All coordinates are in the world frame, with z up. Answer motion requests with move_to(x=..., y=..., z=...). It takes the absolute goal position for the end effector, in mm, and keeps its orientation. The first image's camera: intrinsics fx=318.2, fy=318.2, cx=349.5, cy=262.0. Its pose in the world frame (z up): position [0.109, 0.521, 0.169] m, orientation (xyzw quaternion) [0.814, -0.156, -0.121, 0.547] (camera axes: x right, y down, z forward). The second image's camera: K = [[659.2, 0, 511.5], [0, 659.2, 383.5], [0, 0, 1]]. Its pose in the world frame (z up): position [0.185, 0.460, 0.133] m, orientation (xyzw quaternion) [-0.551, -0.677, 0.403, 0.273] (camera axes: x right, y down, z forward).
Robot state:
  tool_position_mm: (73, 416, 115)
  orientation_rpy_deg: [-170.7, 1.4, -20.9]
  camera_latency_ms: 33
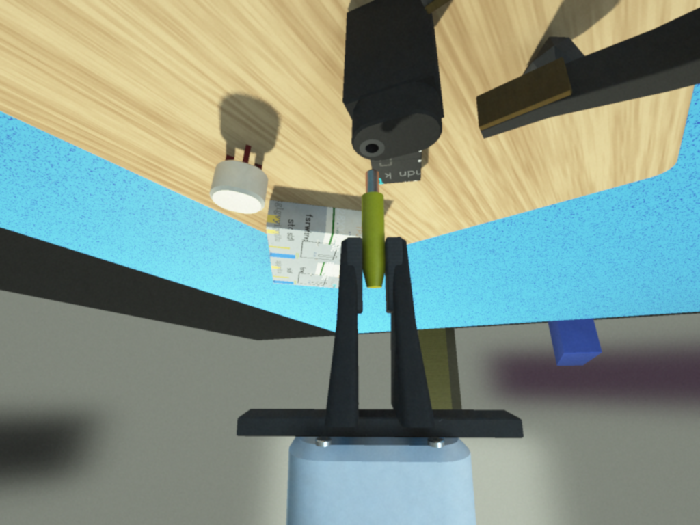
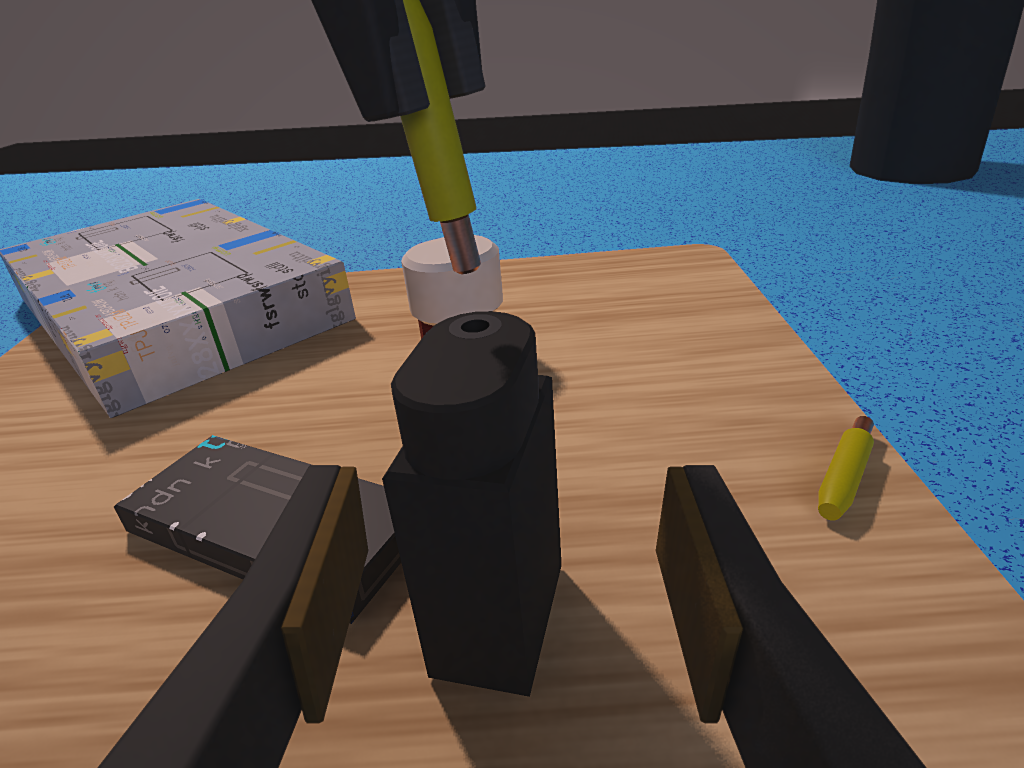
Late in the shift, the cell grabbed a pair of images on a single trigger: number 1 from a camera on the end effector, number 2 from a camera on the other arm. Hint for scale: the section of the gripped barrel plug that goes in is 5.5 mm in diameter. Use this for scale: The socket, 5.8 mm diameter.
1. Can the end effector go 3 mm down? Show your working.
Now at (73, 416, 115)
Move by (0, 0, -3)
x: 73 + 0 = 73
y: 416 + 0 = 416
z: 115 - 3 = 112
Final answer: move_to(x=73, y=416, z=112)
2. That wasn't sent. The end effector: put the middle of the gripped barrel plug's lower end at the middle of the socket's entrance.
move_to(x=73, y=416, z=103)
